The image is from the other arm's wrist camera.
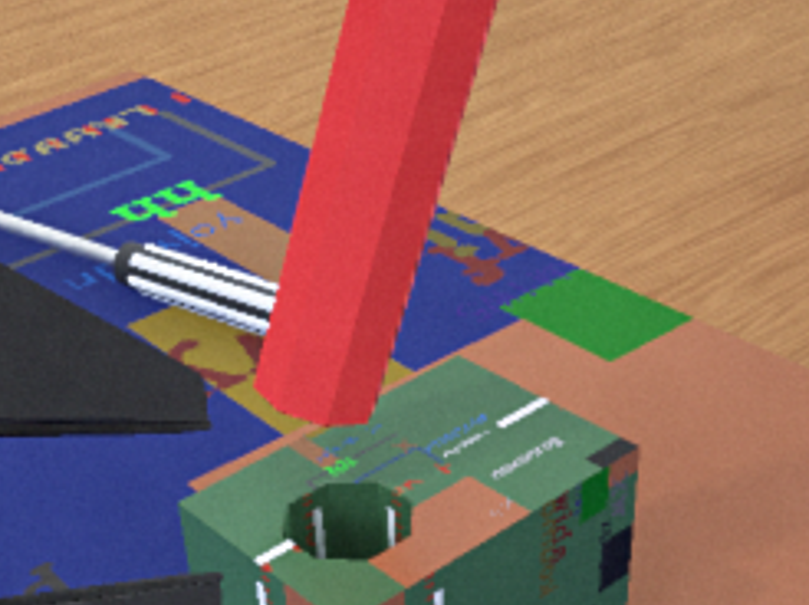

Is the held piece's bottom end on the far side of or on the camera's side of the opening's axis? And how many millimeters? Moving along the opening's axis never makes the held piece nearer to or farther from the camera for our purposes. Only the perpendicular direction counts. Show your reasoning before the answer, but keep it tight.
Tip at (314, 397), opening at (347, 518)
Gap along the axis ≈ 14.7 mm
Pushed straight in, it lands at (321, 466)
Its miss has a component of 54.5 px away from the camera
Scale that way ≈ 3.35 px/mm
Offset = 54.5 / 3.35 = 16.3 mm
Answer: far side, 16.3 mm
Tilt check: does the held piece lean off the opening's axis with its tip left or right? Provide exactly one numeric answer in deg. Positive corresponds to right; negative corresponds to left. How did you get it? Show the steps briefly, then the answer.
Tip at (314, 397)
50 mm back along its center line: (392, 115)
If it were straight, that would be at (289, 122)
The difference has a component of 103.6 px right
At about 6.5 px/mm, that's 103.6 / 6.5 = 15.9 mm
Its rear end leans asin(15.9 / 50) = 19° that way, so its tip points left
Answer: -19
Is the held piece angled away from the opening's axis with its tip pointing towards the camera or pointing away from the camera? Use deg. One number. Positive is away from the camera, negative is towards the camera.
-7
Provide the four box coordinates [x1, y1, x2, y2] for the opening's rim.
[283, 480, 412, 558]
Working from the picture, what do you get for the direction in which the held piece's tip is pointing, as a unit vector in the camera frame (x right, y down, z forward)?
[-0.21, 0.83, 0.52]
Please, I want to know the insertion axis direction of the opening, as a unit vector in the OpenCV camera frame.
[0.12, 0.78, 0.61]
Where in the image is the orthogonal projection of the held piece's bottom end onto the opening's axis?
(342, 448)
